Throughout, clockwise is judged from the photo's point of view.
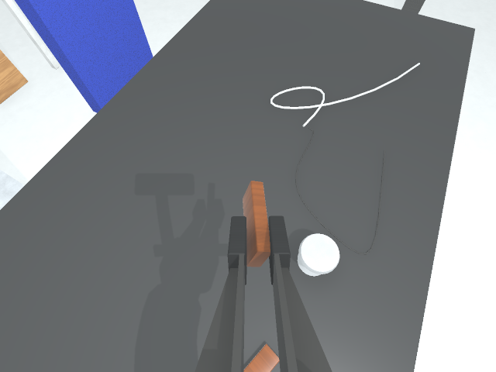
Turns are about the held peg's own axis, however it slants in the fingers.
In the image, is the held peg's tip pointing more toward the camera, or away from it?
Away
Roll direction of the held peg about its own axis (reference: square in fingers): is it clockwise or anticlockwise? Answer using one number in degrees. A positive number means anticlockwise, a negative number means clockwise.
-17
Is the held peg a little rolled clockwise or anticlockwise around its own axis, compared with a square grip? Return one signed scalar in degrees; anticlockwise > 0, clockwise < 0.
-17
